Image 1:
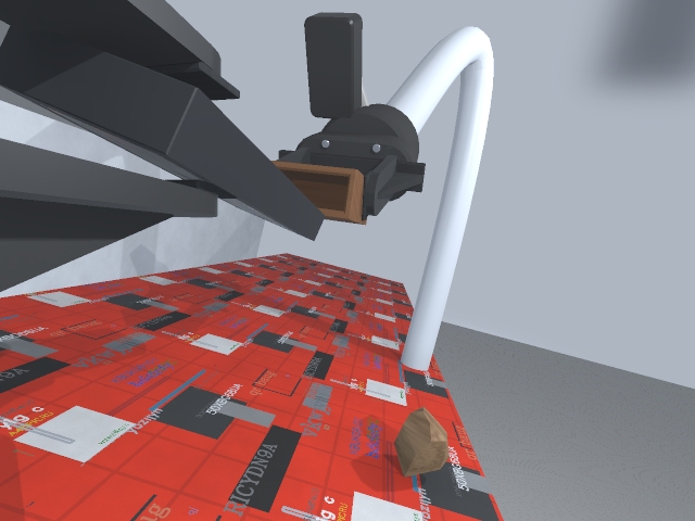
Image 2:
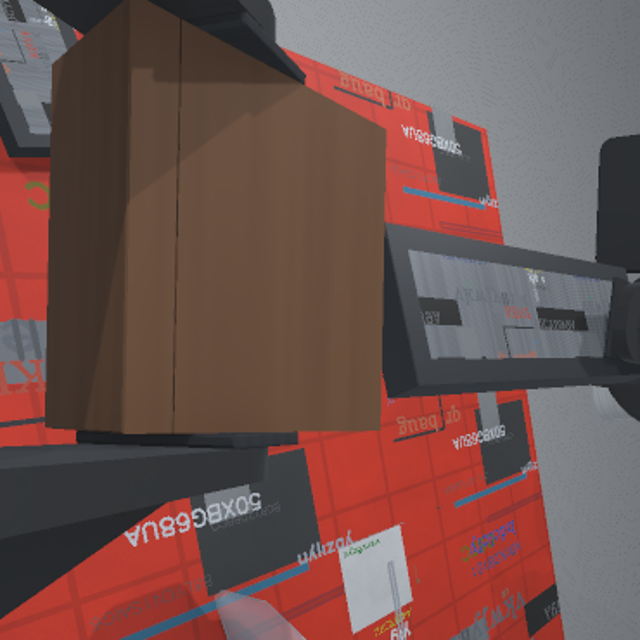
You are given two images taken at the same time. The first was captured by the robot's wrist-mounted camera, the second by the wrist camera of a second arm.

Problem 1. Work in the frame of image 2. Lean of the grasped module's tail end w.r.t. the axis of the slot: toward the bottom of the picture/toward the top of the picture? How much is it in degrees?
Up, 7°
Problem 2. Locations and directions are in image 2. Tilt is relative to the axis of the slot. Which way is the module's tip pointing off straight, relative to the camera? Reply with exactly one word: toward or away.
away
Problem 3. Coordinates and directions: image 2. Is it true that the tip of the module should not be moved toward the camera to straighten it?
No
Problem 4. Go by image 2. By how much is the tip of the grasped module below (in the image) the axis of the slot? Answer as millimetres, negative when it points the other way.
+2
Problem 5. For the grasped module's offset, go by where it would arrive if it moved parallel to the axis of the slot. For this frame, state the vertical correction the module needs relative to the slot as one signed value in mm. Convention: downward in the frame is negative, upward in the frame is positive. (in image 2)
+2 mm
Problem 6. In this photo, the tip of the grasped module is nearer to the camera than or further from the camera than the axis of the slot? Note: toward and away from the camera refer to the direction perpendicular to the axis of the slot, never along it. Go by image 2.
Further
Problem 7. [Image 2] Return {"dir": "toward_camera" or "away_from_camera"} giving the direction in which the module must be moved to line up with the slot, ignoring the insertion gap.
{"dir": "toward_camera"}
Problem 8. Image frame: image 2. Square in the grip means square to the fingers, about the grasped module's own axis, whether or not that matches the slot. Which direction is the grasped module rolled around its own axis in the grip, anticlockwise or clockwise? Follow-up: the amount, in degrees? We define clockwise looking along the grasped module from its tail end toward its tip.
Clockwise, 21°
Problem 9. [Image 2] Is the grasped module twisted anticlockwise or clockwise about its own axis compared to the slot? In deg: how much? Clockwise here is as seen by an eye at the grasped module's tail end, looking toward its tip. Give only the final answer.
Clockwise, 14°
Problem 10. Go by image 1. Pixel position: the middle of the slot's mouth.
(304, 188)
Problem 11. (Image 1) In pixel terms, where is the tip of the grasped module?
(280, 211)
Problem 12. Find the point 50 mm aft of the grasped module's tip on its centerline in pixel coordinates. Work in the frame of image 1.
(225, 175)
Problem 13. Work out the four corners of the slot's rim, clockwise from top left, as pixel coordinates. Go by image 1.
(267, 167), (348, 176), (343, 211), (262, 200)
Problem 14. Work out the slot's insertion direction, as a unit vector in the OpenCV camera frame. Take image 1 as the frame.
[0.24, -0.03, 0.97]
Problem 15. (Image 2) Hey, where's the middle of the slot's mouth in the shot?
(337, 288)
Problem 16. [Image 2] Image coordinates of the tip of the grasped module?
(385, 311)
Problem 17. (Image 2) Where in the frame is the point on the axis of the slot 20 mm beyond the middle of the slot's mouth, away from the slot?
(417, 306)
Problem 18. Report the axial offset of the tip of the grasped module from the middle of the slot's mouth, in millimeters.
24 mm
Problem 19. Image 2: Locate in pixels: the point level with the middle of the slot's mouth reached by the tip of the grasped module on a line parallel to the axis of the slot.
(290, 292)
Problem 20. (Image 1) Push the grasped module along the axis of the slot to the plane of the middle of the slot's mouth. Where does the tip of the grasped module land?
(302, 216)
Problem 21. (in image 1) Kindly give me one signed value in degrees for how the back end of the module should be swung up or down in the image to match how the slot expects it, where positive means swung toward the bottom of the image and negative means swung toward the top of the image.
+8°
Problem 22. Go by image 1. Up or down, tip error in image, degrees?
Down 8°
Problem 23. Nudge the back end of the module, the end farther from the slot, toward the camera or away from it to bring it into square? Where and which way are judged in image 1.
Away from it
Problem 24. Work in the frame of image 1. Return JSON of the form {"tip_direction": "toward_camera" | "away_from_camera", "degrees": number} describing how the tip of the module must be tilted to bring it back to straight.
{"tip_direction": "toward_camera", "degrees": 4}
